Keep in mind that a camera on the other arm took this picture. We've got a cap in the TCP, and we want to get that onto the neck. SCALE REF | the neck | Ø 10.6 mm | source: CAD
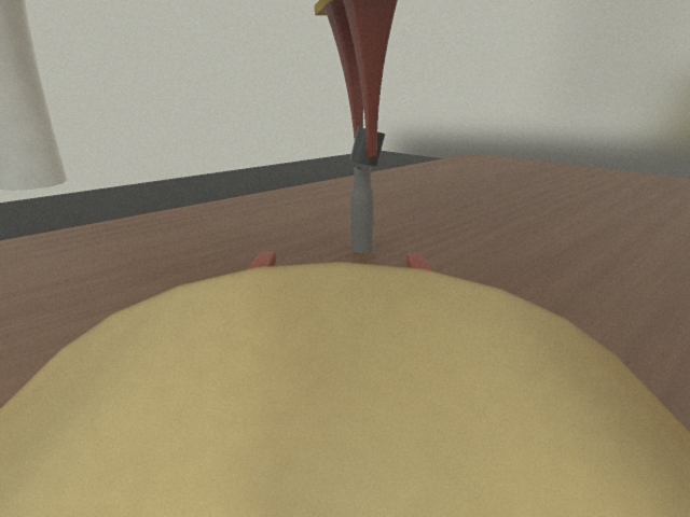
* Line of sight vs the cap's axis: 86°
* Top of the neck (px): (362, 168)
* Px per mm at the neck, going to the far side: 0.3
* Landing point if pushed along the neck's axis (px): (363, 171)
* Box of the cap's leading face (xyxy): [349, 159, 376, 166]

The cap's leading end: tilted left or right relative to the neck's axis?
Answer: Left

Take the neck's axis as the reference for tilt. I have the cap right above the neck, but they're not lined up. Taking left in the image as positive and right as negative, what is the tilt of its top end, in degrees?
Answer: -14°
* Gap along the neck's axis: 5 mm
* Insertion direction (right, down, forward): [0.01, 0.92, 0.39]
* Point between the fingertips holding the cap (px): (365, 154)
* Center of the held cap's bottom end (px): (363, 163)

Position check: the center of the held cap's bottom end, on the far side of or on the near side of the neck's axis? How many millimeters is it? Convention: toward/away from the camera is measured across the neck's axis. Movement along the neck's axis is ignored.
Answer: Unclear from this view: somewhere between 18 mm to the near side and 2 mm to the near side. A closer look or another angle would help.
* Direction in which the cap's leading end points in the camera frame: [-0.24, 0.92, 0.32]
